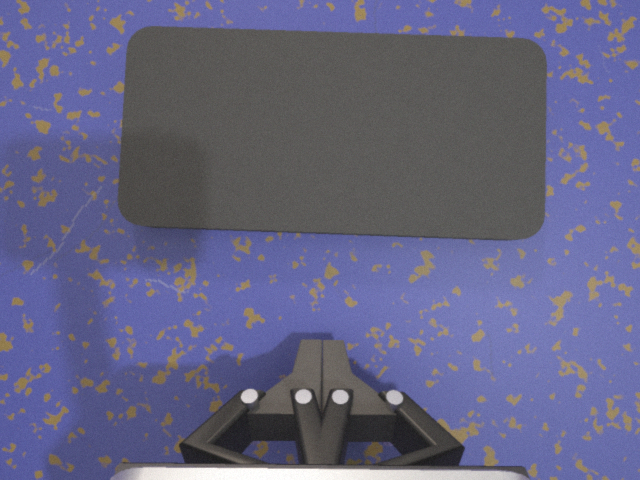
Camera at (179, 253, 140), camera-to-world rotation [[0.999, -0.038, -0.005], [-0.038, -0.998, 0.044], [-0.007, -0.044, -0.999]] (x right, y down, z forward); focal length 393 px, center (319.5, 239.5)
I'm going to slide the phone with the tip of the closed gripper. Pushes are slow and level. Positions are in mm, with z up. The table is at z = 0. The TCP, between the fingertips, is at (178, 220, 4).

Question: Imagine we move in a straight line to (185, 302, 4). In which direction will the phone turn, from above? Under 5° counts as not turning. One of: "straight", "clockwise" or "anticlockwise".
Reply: straight
